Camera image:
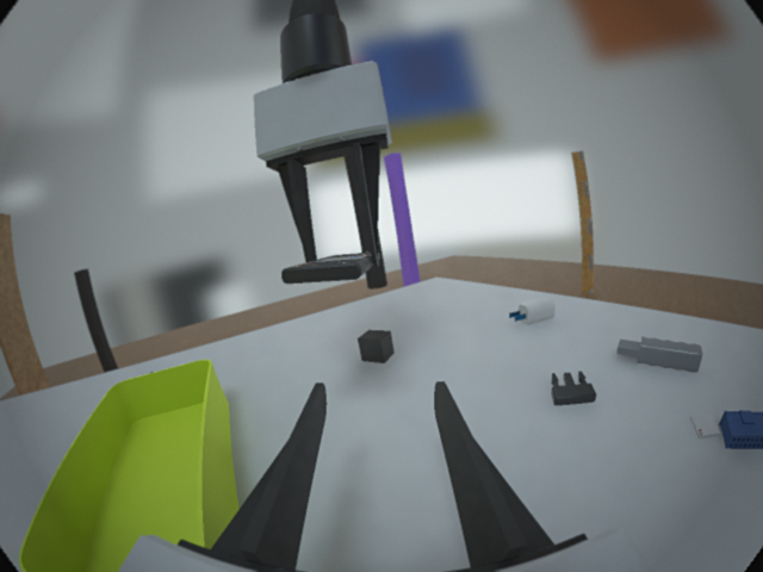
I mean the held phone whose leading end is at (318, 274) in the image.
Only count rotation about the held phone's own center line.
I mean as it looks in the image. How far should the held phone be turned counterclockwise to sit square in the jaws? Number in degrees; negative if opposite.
5
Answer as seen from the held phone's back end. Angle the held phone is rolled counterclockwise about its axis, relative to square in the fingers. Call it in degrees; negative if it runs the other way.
5
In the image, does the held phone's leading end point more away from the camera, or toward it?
Toward
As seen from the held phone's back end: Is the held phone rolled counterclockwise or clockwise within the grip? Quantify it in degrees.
5° counterclockwise
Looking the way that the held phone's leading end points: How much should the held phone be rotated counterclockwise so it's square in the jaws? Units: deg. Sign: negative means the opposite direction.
-5
